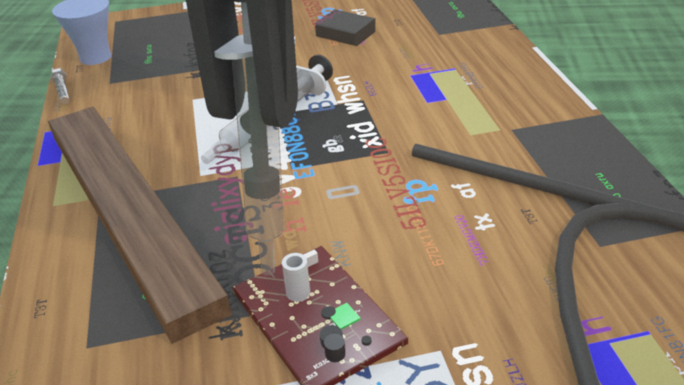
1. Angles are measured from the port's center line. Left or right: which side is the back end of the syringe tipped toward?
Right

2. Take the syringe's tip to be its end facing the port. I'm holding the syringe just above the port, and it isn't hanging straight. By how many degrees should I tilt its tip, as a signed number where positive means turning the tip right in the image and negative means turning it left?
4°

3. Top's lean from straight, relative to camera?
6° away from the camera.

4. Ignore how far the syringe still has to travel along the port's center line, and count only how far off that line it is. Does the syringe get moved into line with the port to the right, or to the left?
right

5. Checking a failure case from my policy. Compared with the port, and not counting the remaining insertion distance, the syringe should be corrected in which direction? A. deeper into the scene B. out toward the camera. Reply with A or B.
A
